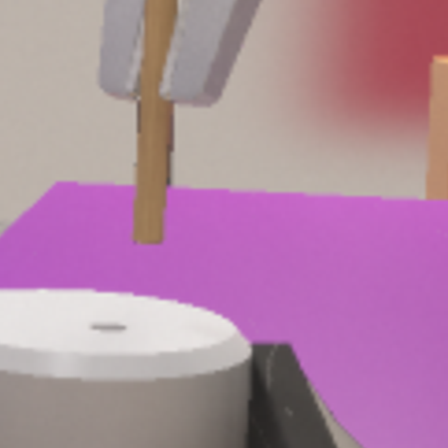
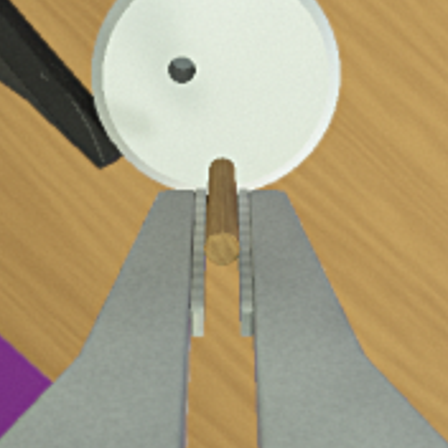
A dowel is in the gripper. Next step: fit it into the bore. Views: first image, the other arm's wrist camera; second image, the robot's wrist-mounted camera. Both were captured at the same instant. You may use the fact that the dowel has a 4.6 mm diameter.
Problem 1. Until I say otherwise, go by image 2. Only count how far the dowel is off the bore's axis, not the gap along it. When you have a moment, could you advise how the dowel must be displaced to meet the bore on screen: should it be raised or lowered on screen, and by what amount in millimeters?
Raised, 16.1 mm
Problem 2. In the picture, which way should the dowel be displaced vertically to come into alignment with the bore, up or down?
Up
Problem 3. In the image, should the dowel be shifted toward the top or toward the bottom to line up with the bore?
Toward the top
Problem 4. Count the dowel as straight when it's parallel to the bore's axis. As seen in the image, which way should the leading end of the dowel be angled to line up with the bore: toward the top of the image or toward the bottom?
top
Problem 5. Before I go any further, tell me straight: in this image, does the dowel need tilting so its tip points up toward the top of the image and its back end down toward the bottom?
Yes
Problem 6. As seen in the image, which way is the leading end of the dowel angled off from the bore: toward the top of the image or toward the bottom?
bottom
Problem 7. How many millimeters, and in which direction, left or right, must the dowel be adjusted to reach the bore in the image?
7.0 mm, left
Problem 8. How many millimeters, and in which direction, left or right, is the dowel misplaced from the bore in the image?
7.0 mm, right
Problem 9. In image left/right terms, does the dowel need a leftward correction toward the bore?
Yes
